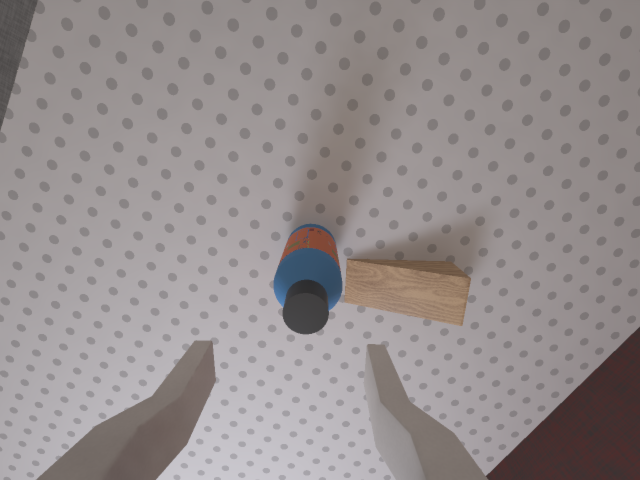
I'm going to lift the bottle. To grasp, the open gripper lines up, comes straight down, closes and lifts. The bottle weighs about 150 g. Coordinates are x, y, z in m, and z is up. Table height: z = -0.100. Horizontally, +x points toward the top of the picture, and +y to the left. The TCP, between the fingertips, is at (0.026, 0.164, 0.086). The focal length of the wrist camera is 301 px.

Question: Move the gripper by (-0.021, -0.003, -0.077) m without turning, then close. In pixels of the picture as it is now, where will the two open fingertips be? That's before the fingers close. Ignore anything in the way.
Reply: (260, 311) and (352, 314)

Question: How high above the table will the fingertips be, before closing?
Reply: 0.109 m

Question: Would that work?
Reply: Yes.
